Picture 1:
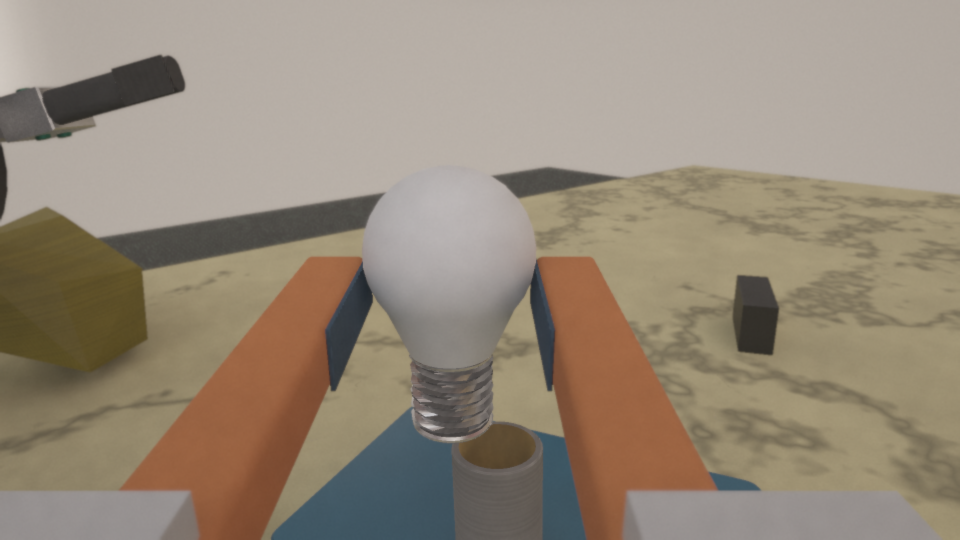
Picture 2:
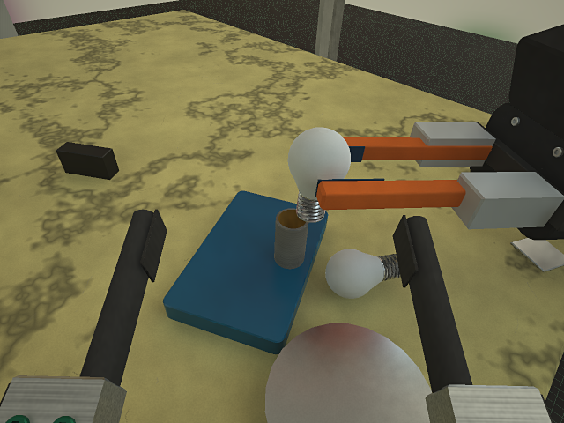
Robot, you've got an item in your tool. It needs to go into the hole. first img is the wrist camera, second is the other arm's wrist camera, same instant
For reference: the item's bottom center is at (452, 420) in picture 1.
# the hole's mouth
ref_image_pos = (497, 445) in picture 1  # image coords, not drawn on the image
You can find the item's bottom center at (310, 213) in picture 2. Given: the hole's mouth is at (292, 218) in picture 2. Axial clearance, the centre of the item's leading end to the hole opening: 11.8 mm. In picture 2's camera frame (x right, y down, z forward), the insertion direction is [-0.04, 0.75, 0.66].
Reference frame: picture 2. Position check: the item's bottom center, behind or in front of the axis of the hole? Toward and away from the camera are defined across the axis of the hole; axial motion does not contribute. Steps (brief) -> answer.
Picture 2: bottom at (310, 213), hole at (292, 218)
Picture 1: bottom at (452, 420), hole at (497, 445)
Let g be the gap along the axis, d the offset away from picture 2's camera, and s the offset to the right in picture 2
s ≈ 10.3 mm
In picture 2 it looks 3.7 mm out along the axis: 0.74 g + 0.67 d - 0.02 s = 3.7
In picture 1 it looks -9.1 mm across the axis (right is positive): 0.98 d - 0.22 s = -9.1
Solving: g = 11.6 mm, d = -7.0 mm
Answer: In front
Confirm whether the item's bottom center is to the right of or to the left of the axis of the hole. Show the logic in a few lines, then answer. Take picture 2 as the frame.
Bottom at (310, 213), hole at (292, 218)
Gap along the axis ≈ 11.8 mm
Pushed straight in, it lands at (308, 228)
Its miss has a component of 16.9 px to the right
Scale that way ≈ 1.64 px/mm
Offset = 16.9 / 1.64 = 10.3 mm
Answer: Right
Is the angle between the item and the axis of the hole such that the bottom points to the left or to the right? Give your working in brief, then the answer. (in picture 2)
Bottom at (310, 213)
50 mm back along its center line: (322, 136)
If it were straight, that would be at (319, 137)
The difference has a component of 3.0 px to the right
At about 2.06 px/mm, that's 3.0 / 2.06 = 1.5 mm
Its upper end leans asin(1.5 / 50) = 2° that way, so its bottom points to the left
Answer: Left
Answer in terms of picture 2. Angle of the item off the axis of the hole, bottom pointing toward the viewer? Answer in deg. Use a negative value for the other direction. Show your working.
Bottom at (310, 213)
50 mm back along its center line: (322, 136)
If it were straight, that would be at (319, 137)
The difference has a component of 1.6 px away from the viewer
At about 1.02 px/mm, that's 1.6 / 1.02 = 1.6 mm
Its upper end leans asin(1.6 / 50) = 2° that way, so its bottom points toward the viewer
Answer: 2
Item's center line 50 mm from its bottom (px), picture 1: (448, 182)
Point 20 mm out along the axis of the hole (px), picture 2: (294, 193)
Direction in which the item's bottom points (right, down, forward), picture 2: [-0.07, 0.77, 0.64]
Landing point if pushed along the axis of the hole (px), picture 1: (454, 468)
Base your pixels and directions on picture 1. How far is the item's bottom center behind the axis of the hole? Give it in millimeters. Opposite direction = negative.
-8.1
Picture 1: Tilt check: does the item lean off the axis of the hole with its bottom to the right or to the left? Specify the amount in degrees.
Left, 1 degree
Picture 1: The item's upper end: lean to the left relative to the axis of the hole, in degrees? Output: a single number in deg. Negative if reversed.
-1
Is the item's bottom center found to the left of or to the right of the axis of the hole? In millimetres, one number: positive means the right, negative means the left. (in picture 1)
-9.4
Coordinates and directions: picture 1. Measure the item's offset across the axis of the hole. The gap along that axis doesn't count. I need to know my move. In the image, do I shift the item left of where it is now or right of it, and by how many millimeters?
Right of it, 9.4 mm
